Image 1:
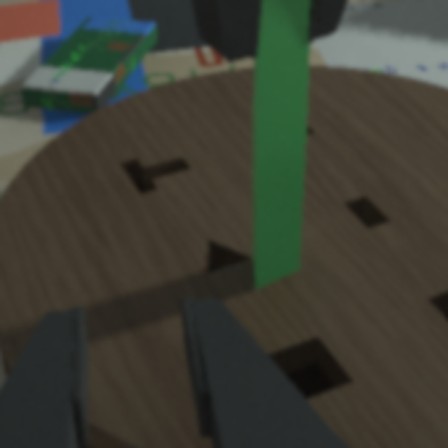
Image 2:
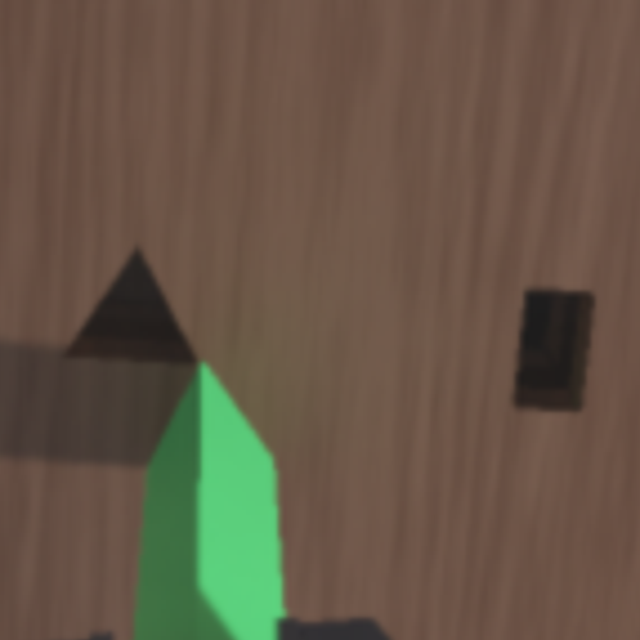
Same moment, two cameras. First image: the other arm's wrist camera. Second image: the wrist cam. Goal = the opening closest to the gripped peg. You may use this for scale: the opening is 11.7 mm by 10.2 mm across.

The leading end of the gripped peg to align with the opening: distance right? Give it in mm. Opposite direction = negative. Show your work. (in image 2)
Leading end at (207, 430), opening at (133, 322)
Gap along the axis ≈ 0.3 mm
Pushed straight in, it lands at (207, 428)
Its miss has a component of 77.8 px right
Scale that way ≈ 11.8 px/mm
Offset = 77.8 / 11.8 = 6.6 mm
Final answer: -6.6
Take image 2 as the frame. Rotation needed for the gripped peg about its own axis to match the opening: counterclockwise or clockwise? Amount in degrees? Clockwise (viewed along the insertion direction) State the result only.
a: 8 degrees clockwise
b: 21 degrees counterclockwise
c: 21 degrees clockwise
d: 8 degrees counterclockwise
a
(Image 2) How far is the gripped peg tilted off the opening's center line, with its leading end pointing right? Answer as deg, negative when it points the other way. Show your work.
Leading end at (207, 430)
30 mm back along its center line: (206, 561)
If it were straight, that would be at (209, 545)
The difference has a component of 2.9 px left
At about 13.53 px/mm, that's 2.9 / 13.53 = 0.2 mm
Its tail end leans asin(0.2 / 30) = 0° that way
Final answer: 0
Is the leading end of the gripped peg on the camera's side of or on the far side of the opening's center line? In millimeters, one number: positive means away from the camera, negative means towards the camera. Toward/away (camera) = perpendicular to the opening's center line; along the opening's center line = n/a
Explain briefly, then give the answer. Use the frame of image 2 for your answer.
Image 2: leading end at (207, 430), opening at (133, 322)
Image 1: leading end at (269, 270), opening at (221, 257)
Let g be the gap along the axis, d the offset away from image 2's camera, and s the offset to the right in image 2
s ≈ 6.6 mm
In image 2 it looks 8.5 mm out along the axis: 0.24 g + 0.97 d - 0.06 s = 8.5
In image 1 it looks -3.3 mm out along the axis: 0.77 g - 0.58 d + 0.26 s = -3.3
Solving: g = 0.3 mm, d = 9.1 mm
Final answer: 9.1
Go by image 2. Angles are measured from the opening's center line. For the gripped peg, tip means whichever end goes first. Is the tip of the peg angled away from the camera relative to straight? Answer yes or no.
no
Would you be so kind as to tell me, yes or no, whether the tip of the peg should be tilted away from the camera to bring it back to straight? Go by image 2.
Yes
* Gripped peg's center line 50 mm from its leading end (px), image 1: (273, 58)
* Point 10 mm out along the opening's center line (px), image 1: (220, 219)
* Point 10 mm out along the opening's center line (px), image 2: (130, 352)
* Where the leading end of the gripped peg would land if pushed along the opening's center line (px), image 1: (269, 272)
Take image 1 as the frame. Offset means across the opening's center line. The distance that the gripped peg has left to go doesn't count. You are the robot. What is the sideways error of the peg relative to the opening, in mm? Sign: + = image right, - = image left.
+9.9 mm
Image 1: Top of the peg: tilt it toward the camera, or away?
Away
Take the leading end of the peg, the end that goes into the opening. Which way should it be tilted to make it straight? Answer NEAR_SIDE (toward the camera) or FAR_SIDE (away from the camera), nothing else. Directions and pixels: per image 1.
NEAR_SIDE
